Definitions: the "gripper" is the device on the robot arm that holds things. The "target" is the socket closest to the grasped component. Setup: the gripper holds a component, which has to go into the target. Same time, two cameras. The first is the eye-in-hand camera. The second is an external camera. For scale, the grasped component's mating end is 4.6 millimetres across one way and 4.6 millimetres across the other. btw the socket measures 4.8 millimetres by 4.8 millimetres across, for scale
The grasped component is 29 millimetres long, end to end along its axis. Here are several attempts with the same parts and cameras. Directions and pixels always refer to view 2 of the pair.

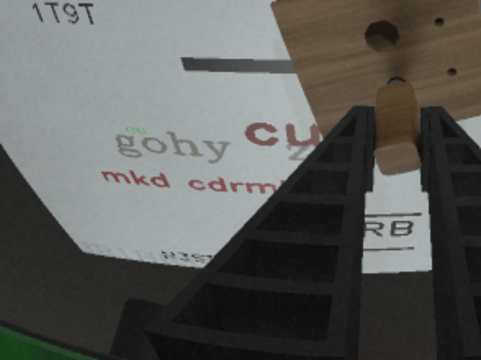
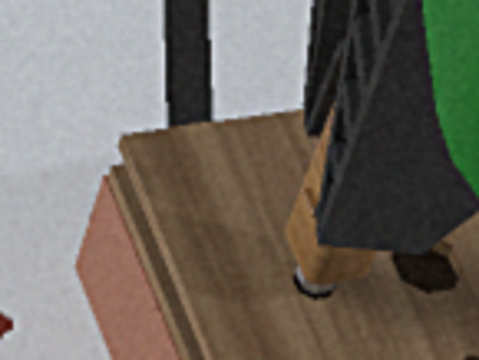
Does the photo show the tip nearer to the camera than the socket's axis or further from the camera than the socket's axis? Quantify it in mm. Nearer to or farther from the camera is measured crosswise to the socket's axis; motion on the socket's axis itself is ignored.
0.0 mm

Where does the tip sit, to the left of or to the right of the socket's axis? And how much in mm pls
0.0 mm

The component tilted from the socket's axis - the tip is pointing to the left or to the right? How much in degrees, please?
0°

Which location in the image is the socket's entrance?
x=314, y=281

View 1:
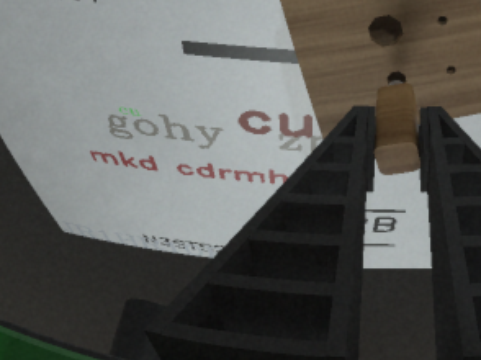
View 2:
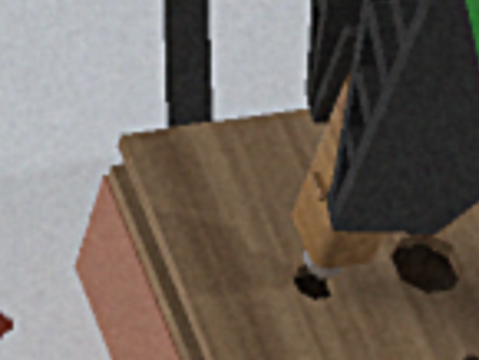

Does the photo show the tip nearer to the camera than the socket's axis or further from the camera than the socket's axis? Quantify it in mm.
0.0 mm

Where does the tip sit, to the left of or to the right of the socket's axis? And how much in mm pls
0.0 mm

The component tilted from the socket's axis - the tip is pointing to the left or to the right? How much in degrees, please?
0°

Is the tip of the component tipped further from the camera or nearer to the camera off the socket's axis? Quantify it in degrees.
0°

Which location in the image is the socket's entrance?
x=314, y=281

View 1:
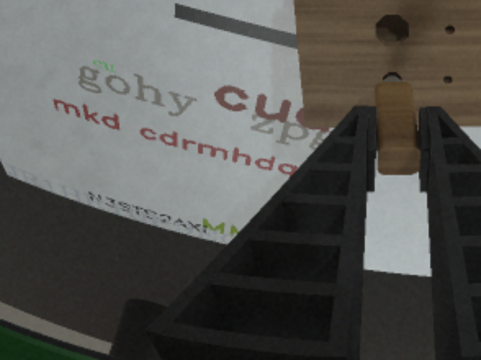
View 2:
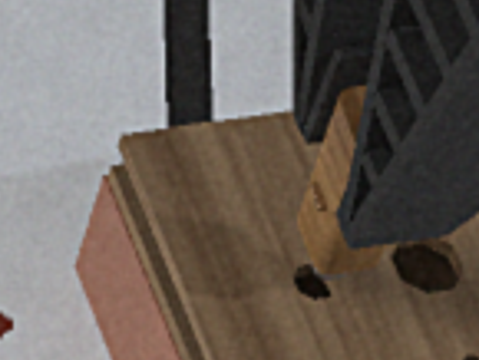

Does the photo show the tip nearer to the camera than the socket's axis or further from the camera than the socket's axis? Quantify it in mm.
0.8 mm further

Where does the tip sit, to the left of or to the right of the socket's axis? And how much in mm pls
0.8 mm right

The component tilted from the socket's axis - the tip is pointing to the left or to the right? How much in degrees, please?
1° right

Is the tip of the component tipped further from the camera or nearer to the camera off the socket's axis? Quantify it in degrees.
5° further

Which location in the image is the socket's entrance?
x=314, y=281

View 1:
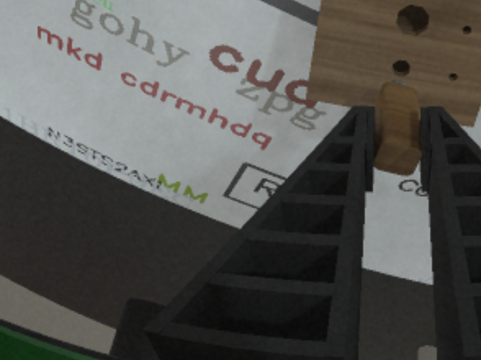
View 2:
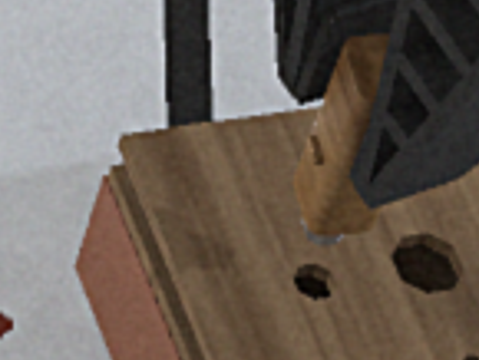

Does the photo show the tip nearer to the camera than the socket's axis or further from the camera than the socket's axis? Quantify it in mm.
0.4 mm further

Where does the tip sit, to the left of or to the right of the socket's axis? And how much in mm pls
1.4 mm left

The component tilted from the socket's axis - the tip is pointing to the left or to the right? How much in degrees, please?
0°

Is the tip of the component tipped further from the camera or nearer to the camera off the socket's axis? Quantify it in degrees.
1° further

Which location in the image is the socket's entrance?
x=314, y=281
